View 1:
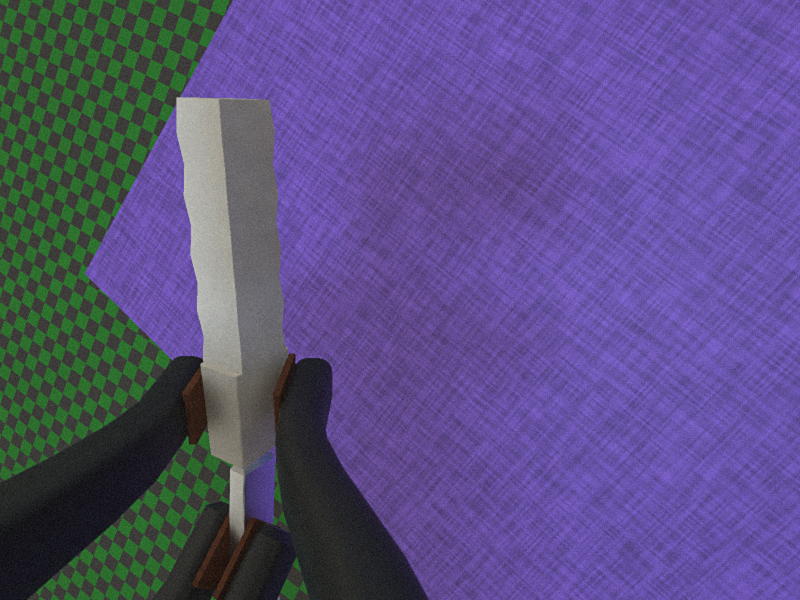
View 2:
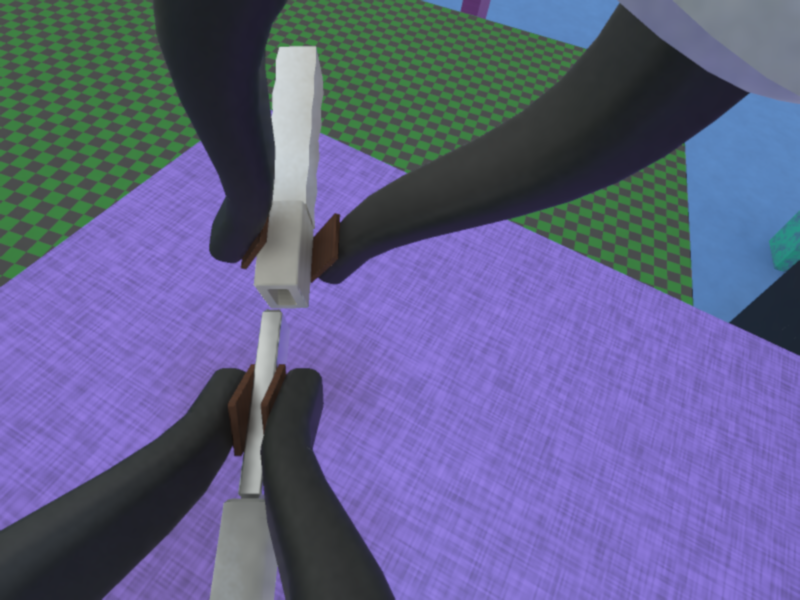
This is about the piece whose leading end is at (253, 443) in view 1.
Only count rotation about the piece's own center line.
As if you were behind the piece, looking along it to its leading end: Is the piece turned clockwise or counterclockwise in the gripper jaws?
Clockwise

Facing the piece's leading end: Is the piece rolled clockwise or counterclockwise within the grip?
Counterclockwise
